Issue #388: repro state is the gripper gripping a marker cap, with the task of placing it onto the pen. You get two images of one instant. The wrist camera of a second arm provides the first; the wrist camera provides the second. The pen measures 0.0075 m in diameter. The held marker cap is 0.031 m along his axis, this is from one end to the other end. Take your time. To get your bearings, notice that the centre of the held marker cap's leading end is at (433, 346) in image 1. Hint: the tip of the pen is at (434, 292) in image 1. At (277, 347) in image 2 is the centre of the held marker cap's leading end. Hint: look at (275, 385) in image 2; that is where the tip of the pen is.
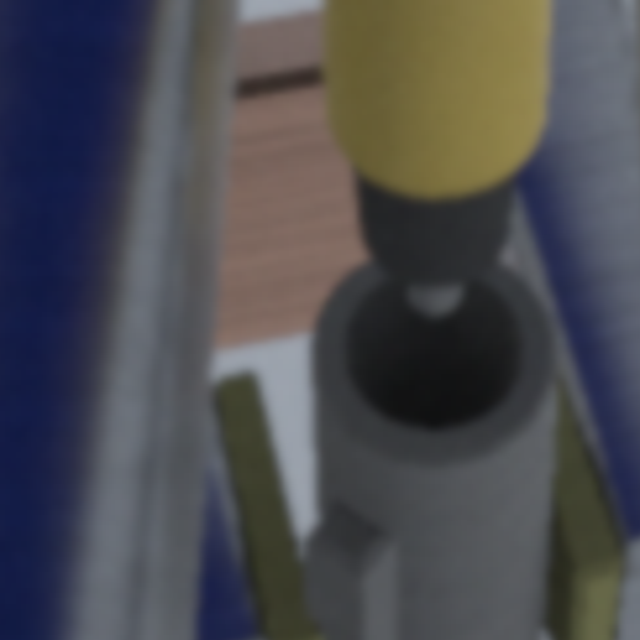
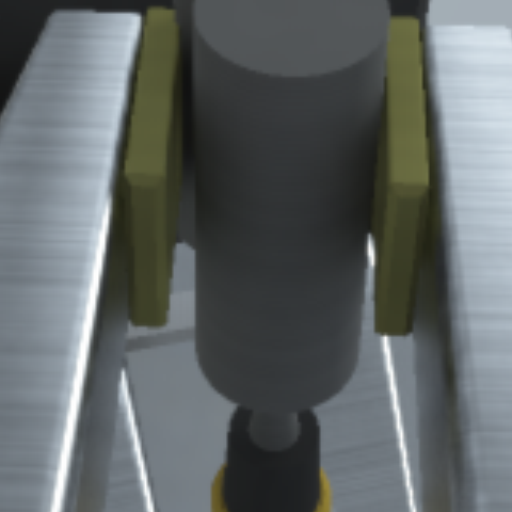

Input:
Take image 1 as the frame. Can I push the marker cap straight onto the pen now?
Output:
Yes. It's lined up and straight, so guide it straight on.
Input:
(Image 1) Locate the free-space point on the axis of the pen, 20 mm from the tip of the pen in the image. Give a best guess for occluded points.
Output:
(432, 529)
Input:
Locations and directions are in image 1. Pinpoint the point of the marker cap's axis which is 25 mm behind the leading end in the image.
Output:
(432, 625)
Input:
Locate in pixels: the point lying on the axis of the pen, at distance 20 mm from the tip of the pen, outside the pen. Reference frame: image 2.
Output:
(284, 191)
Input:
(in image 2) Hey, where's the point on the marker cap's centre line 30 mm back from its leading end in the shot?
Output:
(291, 21)
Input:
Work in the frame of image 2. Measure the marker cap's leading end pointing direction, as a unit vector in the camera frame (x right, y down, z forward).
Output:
[-0.04, 0.80, 0.60]
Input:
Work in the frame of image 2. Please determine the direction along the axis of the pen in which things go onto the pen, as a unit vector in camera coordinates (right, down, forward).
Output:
[-0.04, 0.80, 0.60]
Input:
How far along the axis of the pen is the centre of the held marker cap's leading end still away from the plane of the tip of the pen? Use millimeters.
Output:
4.3 mm
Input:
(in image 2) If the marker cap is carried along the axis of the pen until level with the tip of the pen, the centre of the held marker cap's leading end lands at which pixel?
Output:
(275, 385)
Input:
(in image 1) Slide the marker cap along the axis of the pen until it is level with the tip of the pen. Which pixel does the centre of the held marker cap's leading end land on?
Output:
(434, 292)
